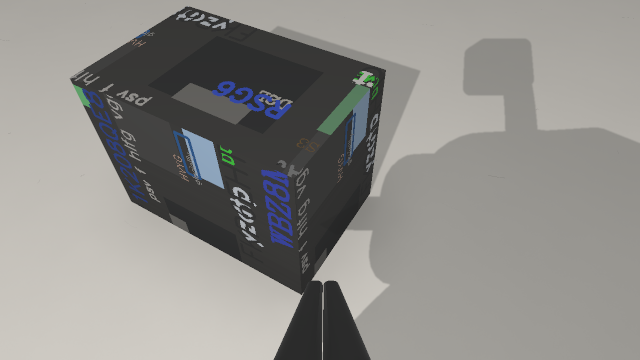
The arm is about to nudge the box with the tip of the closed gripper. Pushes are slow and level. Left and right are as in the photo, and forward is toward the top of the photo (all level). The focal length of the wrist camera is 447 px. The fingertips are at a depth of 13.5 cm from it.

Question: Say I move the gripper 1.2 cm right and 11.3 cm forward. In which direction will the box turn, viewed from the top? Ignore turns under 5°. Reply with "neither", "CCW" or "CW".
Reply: CCW

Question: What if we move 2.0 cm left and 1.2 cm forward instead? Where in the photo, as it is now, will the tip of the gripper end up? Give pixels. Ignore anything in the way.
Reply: [259, 264]

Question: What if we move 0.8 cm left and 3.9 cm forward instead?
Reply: [300, 198]

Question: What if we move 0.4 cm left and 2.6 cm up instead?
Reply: [308, 251]

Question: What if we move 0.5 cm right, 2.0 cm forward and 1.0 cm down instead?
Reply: [337, 260]
